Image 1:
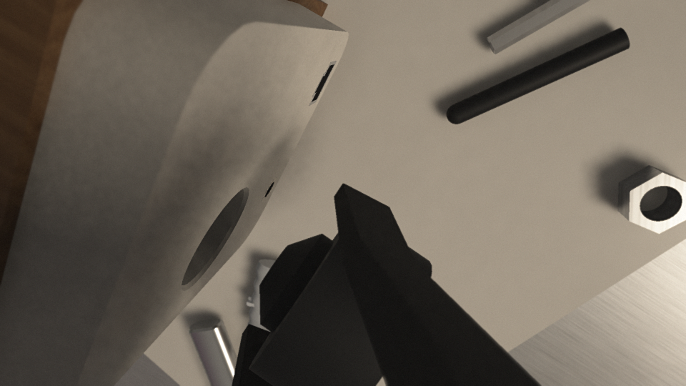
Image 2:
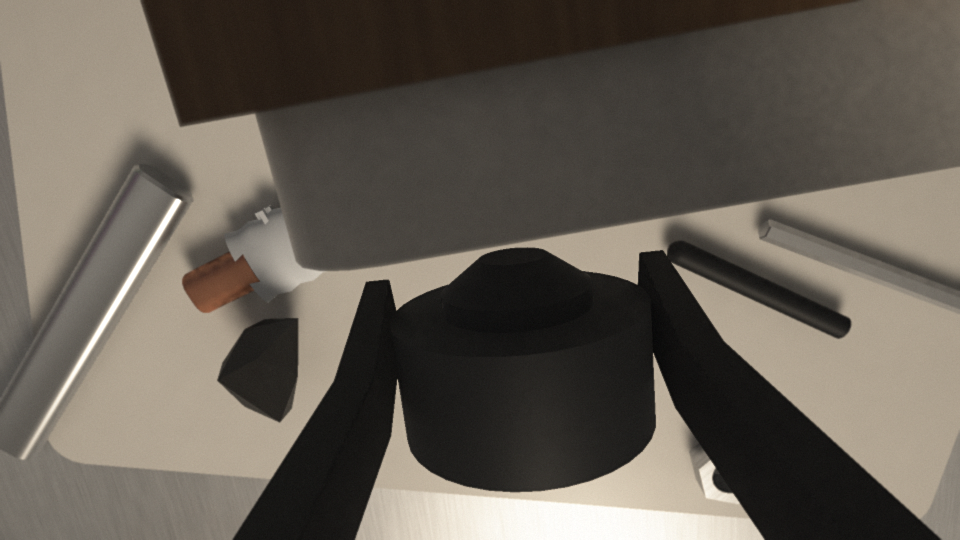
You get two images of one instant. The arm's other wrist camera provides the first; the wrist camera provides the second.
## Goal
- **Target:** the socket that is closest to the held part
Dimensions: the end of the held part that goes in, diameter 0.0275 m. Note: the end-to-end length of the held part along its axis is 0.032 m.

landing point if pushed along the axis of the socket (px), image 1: (221, 234)
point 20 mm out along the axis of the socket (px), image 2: (517, 282)
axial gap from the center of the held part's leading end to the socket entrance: 15.7 mm
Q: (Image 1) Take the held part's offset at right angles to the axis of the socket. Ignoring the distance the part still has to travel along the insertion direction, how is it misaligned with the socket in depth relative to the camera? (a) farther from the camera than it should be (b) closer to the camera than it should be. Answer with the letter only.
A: a
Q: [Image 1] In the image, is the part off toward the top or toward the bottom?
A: Top
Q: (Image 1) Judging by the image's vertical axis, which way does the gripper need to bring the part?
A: Down
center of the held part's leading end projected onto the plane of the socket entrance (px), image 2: (498, 169)
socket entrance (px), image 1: (217, 238)
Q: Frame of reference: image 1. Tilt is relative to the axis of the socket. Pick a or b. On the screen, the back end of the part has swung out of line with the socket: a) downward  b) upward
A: a
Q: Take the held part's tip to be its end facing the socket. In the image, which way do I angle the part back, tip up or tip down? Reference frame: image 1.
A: Tip down
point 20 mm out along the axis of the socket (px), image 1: (285, 277)
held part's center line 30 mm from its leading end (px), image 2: (528, 407)
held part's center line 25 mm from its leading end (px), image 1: (353, 320)
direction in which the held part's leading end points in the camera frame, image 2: [-0.11, -0.96, -0.25]
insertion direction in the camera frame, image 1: [-0.87, -0.50, -0.01]
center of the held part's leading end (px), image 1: (273, 265)
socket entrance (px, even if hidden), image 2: (499, 171)
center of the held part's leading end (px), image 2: (513, 255)
